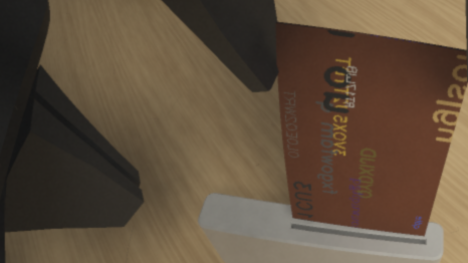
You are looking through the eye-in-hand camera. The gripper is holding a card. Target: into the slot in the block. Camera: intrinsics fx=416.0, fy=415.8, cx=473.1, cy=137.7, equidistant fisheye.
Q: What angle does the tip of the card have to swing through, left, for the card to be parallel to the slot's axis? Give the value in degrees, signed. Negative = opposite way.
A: -3
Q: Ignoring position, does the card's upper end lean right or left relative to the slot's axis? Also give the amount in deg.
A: 3 deg right
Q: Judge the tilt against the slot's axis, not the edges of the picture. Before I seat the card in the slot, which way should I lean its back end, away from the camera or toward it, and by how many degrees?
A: Toward the camera, by 6 degrees.
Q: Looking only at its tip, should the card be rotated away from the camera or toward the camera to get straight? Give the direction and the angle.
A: Away from the camera, 6°
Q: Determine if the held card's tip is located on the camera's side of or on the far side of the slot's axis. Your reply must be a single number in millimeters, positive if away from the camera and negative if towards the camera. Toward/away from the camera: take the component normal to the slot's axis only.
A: 1.9
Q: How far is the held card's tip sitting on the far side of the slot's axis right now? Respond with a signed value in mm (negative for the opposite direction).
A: 1.9
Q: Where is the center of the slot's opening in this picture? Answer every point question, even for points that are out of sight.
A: x=357, y=233
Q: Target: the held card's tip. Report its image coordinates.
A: x=358, y=227
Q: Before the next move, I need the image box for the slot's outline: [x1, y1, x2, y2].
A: [291, 222, 424, 243]
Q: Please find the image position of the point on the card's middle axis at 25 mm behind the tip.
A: x=360, y=187
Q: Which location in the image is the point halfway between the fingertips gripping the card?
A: x=366, y=70
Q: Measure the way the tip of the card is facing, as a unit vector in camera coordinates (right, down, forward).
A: [-0.24, 0.72, 0.65]
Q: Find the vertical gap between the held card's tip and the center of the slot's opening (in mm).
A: 1.9
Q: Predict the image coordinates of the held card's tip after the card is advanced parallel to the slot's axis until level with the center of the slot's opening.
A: x=358, y=229
